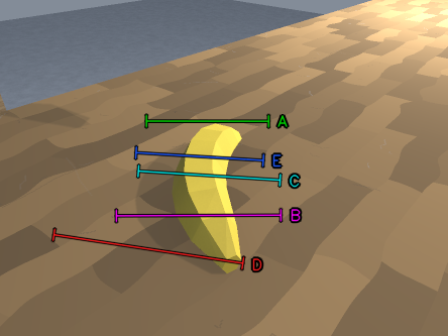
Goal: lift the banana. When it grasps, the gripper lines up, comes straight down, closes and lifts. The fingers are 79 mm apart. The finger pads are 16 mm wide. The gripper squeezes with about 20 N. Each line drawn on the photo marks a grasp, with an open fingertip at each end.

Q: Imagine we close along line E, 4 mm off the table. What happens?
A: It's held firmly, and lifts cleanly.
